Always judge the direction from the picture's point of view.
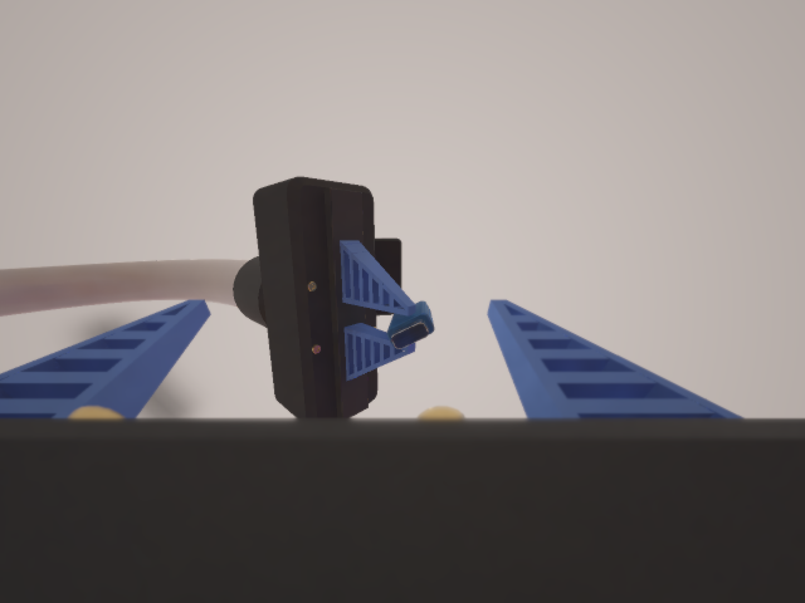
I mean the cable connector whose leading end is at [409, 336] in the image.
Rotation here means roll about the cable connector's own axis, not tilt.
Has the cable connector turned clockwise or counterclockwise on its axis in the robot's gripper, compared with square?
Counterclockwise
